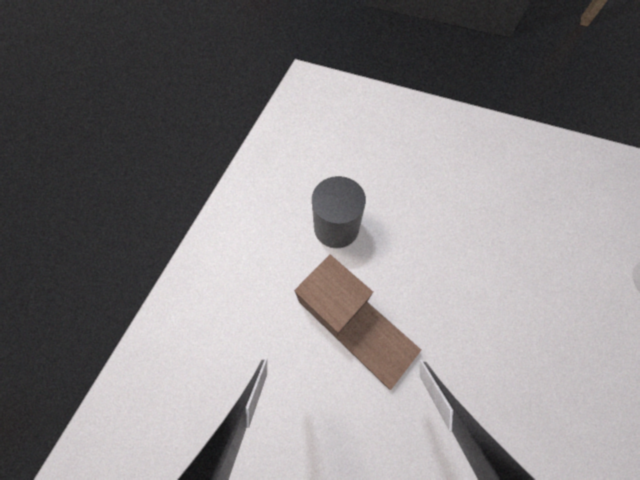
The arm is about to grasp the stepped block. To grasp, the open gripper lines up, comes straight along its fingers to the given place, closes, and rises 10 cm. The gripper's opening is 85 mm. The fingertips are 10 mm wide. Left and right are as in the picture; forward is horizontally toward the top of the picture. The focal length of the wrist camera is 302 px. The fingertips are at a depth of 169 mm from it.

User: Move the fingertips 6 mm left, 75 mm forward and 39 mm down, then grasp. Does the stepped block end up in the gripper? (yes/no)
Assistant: no

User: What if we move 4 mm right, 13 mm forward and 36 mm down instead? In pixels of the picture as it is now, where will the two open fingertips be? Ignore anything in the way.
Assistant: (283, 345) and (407, 347)

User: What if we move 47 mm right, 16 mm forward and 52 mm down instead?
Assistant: (344, 342) and (460, 343)
